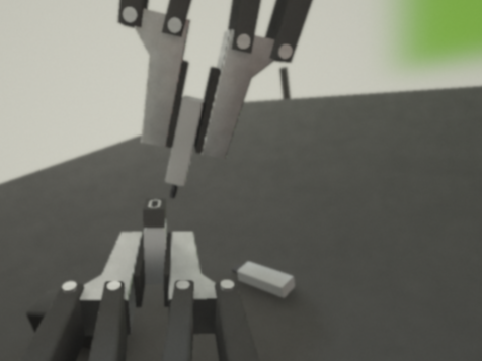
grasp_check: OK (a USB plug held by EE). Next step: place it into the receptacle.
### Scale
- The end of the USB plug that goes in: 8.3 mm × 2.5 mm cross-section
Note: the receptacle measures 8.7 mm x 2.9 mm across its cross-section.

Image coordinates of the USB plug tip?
[173, 195]
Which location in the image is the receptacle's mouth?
[154, 203]
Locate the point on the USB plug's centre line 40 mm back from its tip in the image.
[192, 101]
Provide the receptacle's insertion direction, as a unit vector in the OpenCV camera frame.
[0.00, 0.96, 0.28]
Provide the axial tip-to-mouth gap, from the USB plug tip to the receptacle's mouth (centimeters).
0.29 cm
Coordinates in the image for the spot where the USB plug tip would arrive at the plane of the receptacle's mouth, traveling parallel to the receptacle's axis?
[173, 201]
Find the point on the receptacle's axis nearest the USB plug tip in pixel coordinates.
[154, 197]
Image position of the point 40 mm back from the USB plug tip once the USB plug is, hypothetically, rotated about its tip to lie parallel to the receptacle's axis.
[171, 98]
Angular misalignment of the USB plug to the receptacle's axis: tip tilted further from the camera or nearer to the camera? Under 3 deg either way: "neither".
further
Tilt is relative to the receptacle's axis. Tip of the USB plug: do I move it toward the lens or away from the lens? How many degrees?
Toward the lens, 6°
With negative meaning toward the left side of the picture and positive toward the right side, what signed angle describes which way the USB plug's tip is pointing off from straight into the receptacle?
-12°
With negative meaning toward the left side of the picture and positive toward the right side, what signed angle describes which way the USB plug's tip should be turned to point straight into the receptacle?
+12°
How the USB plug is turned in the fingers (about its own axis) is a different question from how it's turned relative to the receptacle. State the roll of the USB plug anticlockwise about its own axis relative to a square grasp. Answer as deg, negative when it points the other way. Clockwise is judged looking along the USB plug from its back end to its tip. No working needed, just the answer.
-7
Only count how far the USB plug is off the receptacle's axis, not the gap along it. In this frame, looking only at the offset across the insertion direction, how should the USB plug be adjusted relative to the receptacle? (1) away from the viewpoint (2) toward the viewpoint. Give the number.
2
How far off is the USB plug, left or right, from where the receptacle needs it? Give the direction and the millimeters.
7.8 mm right
